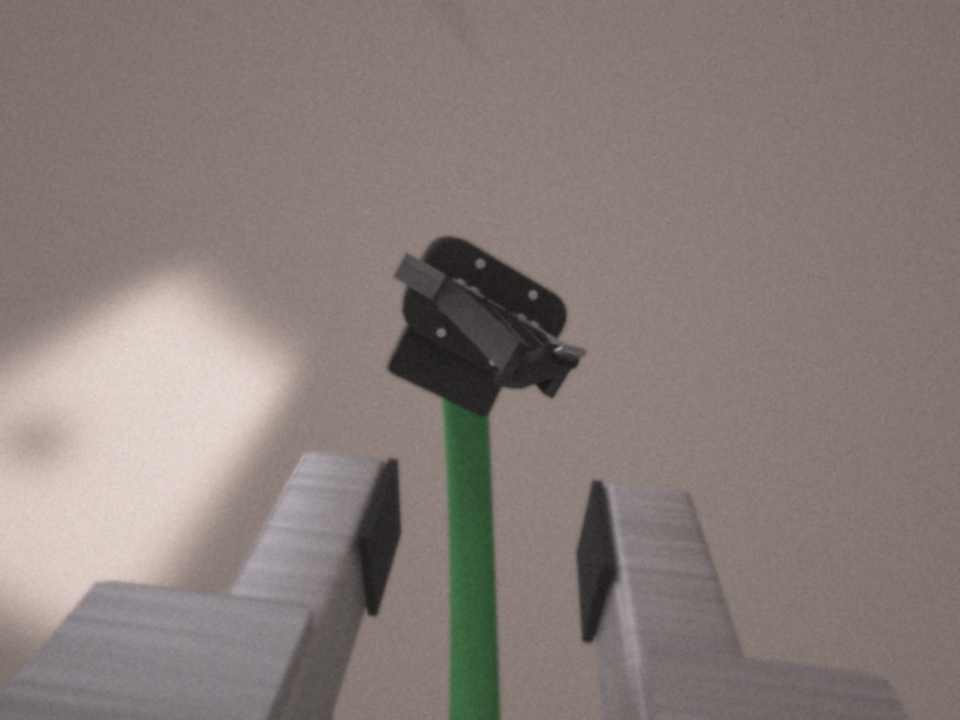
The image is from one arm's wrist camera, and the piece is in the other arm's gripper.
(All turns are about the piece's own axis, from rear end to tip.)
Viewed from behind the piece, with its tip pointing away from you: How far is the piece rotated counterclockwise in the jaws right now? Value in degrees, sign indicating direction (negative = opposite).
-16

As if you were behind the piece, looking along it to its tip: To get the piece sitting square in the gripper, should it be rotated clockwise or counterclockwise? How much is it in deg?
16° counterclockwise

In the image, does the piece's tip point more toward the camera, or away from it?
toward

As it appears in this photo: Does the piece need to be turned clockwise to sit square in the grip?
yes
